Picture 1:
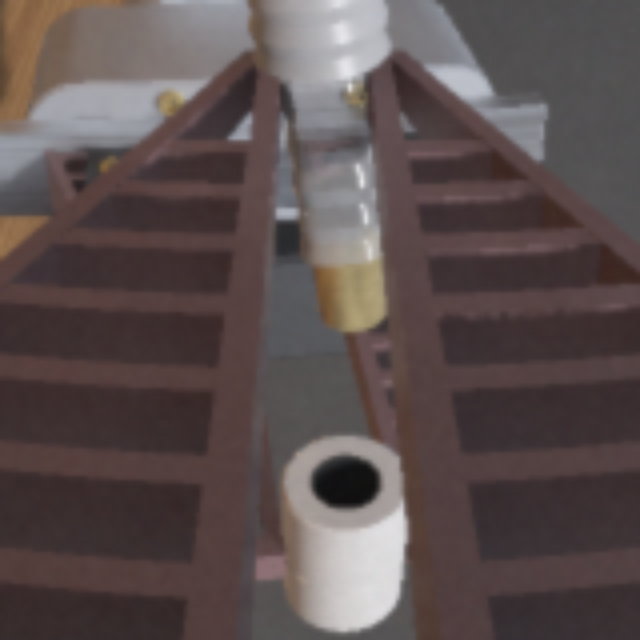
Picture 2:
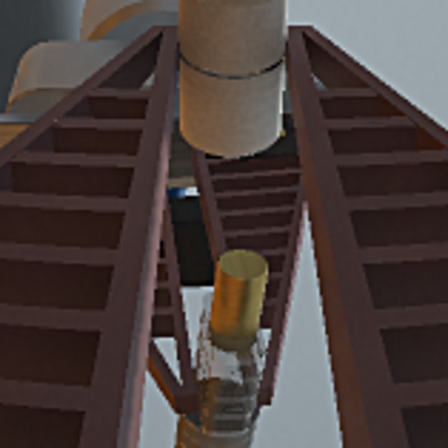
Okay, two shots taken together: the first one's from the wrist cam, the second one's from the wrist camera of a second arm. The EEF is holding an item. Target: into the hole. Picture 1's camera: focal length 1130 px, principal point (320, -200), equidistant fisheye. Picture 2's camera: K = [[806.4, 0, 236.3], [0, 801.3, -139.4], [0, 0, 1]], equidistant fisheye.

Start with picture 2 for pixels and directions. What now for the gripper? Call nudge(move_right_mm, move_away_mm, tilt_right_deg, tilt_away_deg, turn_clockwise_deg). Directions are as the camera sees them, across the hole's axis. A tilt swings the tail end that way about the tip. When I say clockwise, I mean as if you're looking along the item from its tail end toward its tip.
nudge(-2.4, 10.2, 5, 8, 0)
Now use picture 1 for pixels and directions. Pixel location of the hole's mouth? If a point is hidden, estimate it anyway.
(346, 481)
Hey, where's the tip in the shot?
(353, 311)
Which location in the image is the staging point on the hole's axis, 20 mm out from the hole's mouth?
(349, 367)
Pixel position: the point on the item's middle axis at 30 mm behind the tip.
(323, 64)
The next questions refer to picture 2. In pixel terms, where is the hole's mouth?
(230, 128)
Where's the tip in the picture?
(243, 263)
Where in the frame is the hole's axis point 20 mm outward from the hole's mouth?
(228, 228)
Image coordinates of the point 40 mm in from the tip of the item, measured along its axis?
(214, 436)
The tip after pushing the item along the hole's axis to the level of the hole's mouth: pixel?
(246, 173)
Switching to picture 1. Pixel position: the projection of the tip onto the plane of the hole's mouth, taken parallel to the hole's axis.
(350, 411)
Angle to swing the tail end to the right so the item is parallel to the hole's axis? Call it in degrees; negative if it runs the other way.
7
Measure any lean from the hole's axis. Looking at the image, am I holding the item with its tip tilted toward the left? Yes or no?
No
